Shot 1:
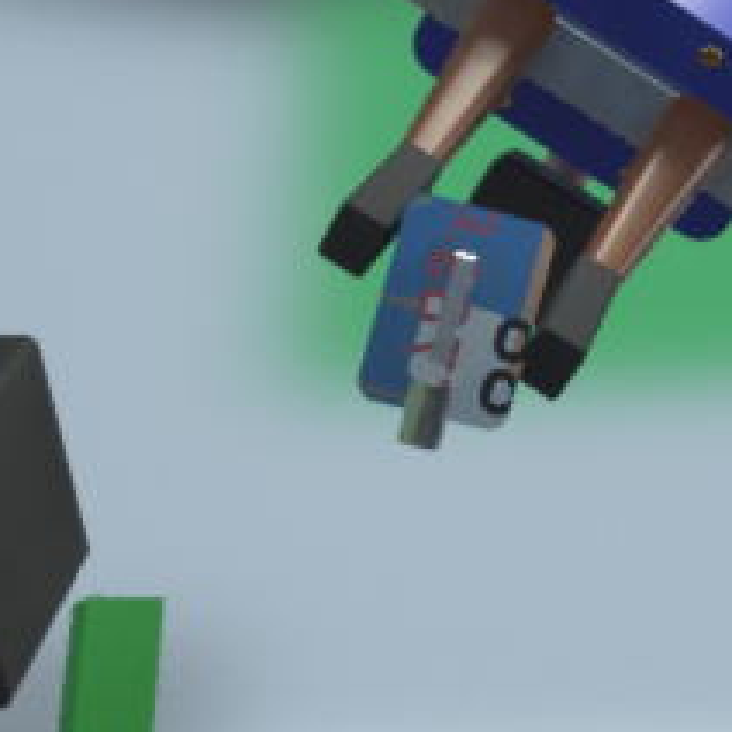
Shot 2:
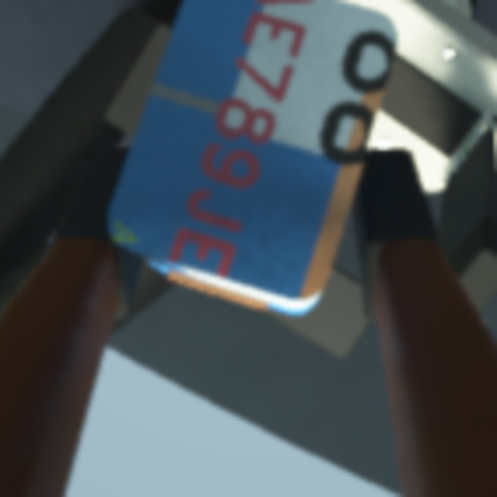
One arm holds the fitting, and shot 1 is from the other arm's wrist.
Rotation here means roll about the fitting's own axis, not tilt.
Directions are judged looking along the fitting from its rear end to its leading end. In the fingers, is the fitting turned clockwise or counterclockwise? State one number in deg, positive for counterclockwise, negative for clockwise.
-17.3
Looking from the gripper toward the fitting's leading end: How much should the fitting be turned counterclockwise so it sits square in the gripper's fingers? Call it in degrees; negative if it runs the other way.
17.3
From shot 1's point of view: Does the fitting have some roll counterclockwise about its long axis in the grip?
Yes
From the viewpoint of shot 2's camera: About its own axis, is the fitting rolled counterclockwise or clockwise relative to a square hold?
Clockwise
